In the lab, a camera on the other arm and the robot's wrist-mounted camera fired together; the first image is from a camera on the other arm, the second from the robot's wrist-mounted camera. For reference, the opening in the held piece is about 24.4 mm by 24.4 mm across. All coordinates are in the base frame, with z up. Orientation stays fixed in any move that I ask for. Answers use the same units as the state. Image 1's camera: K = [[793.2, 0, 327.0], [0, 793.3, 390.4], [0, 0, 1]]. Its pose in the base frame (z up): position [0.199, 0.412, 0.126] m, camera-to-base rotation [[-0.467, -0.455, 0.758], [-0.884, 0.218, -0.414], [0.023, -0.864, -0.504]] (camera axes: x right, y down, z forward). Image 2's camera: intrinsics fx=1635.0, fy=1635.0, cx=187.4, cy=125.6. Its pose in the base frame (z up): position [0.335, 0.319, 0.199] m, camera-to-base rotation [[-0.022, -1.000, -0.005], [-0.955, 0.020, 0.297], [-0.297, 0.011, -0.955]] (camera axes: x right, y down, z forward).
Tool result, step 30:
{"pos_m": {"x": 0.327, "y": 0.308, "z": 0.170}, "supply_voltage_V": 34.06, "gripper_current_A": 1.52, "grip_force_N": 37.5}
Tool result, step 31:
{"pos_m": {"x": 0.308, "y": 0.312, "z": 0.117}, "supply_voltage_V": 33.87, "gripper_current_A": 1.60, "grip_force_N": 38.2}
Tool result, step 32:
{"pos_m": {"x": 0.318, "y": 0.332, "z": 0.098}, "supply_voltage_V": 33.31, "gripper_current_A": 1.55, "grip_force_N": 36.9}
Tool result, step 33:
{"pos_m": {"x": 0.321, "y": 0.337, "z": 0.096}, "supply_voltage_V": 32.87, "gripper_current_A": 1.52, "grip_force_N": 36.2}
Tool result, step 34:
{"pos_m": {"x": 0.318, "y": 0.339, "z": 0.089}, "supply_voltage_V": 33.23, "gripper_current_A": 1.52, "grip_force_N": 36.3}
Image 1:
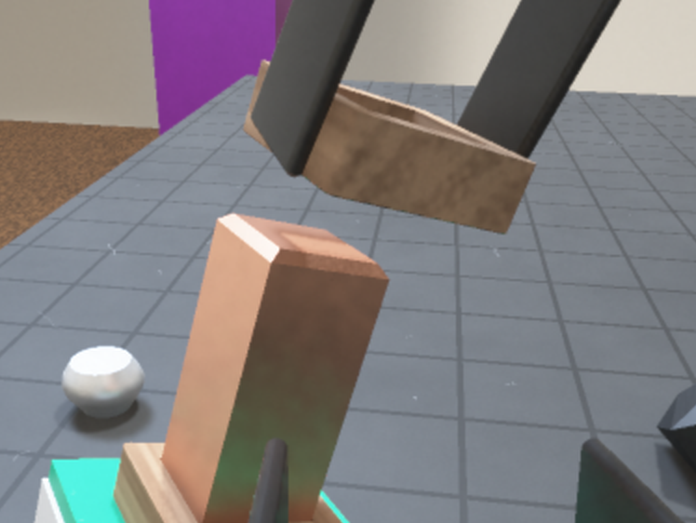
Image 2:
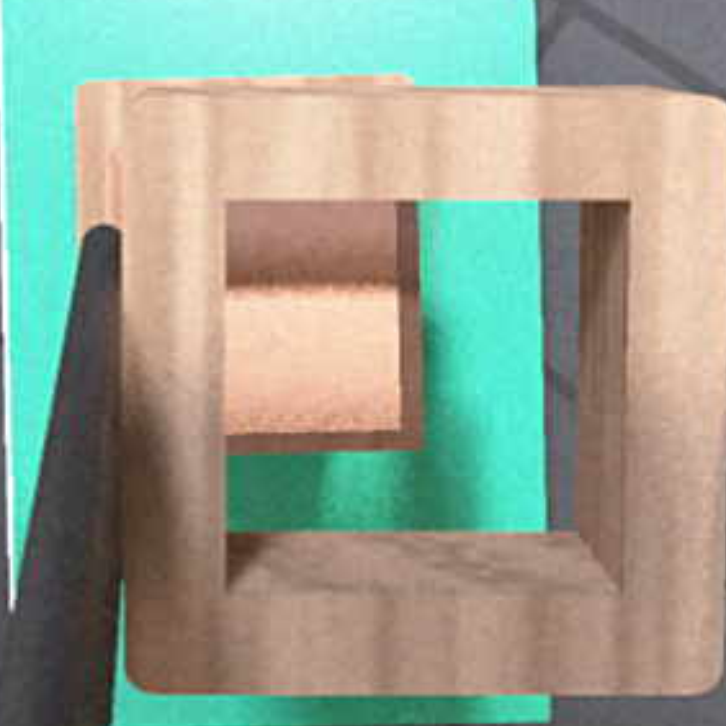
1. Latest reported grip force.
36.3 N
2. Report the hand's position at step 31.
{"x": 0.308, "y": 0.312, "z": 0.117}
